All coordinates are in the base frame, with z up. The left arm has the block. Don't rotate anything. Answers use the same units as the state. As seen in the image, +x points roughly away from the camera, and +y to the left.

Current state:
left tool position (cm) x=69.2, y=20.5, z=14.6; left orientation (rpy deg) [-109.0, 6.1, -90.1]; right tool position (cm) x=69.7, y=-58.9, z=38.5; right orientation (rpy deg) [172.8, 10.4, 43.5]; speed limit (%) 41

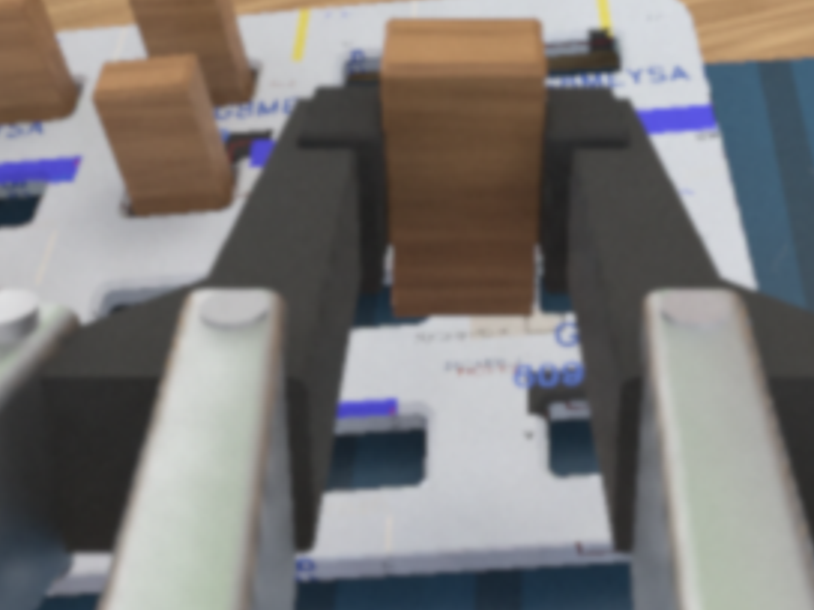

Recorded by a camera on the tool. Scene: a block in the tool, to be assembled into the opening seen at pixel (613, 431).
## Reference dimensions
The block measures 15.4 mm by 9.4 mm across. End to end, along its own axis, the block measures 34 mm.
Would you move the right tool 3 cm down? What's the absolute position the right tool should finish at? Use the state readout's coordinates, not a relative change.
x=69.7, y=-58.9, z=35.5

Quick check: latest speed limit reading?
41%
